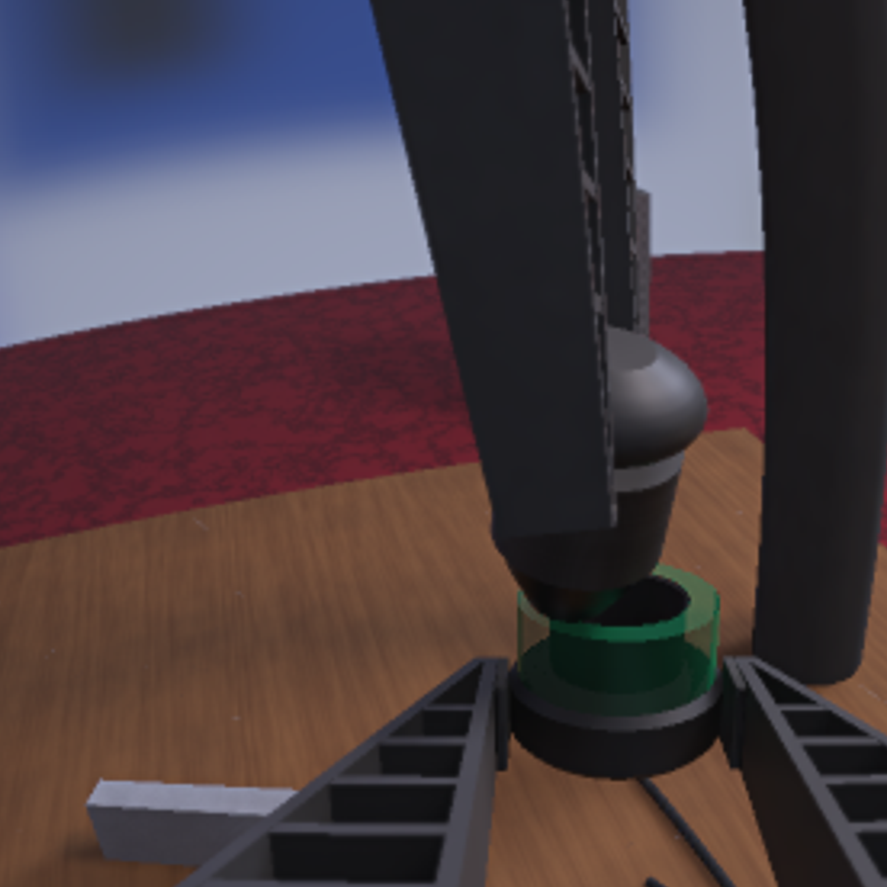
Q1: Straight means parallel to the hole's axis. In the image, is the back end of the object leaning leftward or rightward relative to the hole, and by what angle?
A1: Rightward, 8°

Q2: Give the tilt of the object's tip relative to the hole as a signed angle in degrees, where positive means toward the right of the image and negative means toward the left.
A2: -8°

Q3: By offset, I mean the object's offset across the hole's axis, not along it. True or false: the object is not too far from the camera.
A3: True

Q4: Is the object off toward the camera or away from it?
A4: toward

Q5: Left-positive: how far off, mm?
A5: 8.1 mm

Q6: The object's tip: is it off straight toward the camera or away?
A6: Away, by 16°.
